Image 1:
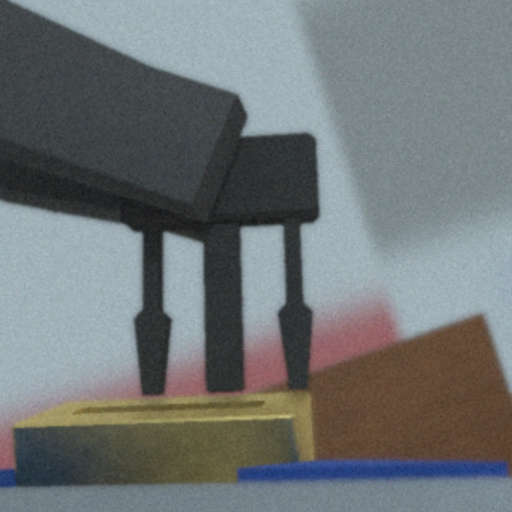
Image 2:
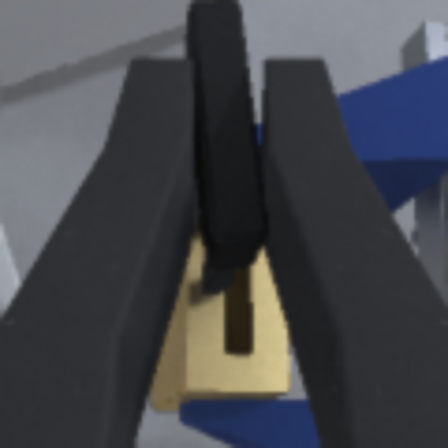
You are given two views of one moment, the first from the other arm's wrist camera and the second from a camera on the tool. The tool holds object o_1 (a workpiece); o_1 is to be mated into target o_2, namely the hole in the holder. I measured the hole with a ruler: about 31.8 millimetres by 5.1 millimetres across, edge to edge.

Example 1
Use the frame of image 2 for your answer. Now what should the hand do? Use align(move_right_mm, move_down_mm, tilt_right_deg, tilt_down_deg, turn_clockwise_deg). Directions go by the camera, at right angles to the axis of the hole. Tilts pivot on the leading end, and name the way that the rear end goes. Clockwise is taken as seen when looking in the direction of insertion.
align(5.8, 8.2, 10, 0, 6)
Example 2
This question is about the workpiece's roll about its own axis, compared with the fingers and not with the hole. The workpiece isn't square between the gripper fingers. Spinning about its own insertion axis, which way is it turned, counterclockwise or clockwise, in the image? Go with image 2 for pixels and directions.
counterclockwise
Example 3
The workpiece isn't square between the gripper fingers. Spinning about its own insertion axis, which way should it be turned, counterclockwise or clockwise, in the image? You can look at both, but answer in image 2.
clockwise
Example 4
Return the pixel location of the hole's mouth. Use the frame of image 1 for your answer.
(168, 407)
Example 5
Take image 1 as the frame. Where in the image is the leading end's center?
(225, 392)
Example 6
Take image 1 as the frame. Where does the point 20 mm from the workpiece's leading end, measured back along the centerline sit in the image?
(223, 277)
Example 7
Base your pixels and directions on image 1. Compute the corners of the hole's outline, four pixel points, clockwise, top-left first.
(69, 414), (84, 407), (266, 400), (260, 407)
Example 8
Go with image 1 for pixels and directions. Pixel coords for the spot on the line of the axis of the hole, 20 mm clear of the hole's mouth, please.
(160, 284)
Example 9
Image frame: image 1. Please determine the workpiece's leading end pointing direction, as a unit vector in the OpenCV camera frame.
[0.04, 0.99, -0.17]
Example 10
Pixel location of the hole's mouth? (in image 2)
(238, 265)
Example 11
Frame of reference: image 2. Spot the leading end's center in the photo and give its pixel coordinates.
(206, 215)
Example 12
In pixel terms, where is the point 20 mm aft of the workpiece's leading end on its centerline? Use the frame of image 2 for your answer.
(214, 176)
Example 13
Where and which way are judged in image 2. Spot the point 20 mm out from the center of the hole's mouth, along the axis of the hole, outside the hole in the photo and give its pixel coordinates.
(272, 232)
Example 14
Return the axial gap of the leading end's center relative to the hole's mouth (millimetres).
1.0
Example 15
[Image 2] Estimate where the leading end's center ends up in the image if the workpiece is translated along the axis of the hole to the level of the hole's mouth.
(205, 217)
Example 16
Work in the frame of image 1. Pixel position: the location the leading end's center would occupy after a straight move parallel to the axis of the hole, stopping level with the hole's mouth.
(226, 398)
